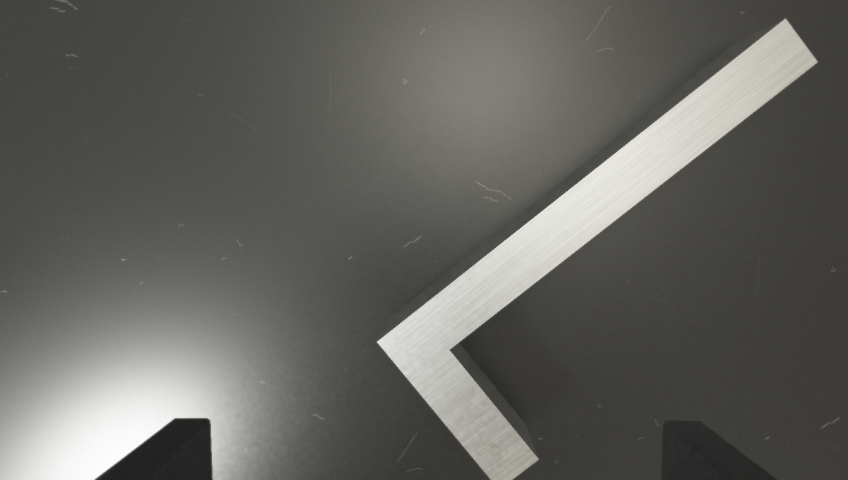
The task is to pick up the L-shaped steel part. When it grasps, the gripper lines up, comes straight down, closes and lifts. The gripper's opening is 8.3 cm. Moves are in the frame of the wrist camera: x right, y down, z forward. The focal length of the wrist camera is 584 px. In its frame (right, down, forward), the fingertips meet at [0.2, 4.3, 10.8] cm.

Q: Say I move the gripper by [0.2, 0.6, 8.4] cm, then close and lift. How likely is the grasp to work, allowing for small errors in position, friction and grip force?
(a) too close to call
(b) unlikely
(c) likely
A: a
